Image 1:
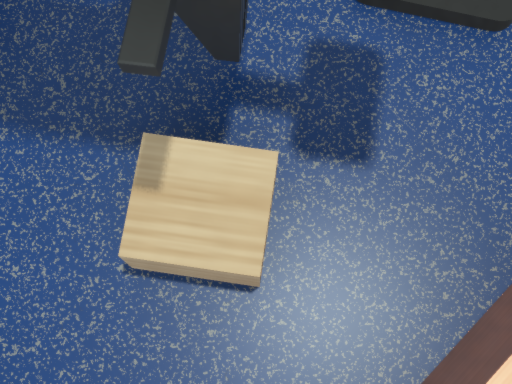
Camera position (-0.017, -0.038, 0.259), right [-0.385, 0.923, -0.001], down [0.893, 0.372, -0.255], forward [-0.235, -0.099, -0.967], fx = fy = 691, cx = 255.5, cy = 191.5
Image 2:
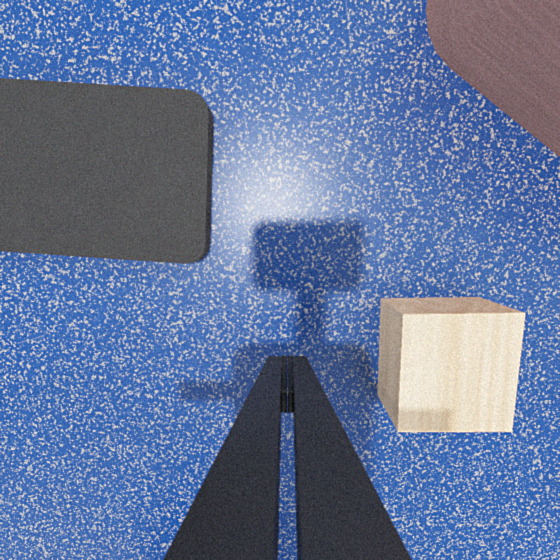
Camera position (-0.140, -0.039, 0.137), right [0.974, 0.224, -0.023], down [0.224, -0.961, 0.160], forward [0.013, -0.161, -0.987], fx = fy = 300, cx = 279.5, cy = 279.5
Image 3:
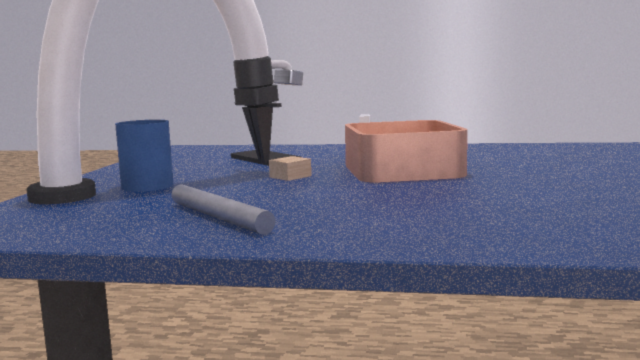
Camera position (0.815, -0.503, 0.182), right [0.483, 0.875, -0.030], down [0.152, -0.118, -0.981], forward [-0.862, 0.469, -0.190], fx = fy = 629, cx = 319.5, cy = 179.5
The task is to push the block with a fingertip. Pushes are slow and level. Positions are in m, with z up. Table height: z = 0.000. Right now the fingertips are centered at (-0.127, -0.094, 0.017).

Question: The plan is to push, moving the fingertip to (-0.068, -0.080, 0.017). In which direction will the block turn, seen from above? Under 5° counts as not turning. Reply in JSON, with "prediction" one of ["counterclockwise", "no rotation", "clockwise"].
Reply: {"prediction": "no rotation"}

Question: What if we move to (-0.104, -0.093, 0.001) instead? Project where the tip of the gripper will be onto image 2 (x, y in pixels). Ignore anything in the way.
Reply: (334, 360)

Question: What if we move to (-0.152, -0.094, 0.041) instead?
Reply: (218, 378)
